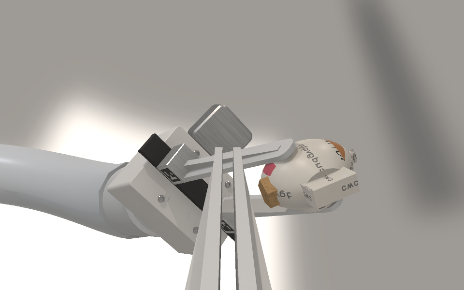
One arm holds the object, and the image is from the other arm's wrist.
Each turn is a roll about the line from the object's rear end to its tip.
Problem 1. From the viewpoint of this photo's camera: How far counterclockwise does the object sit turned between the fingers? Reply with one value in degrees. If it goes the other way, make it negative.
-25
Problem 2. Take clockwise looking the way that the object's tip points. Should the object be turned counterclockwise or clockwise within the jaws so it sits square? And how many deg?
clockwise, 25°
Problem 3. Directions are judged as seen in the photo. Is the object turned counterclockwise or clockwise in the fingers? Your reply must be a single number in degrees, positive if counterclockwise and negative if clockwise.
-25
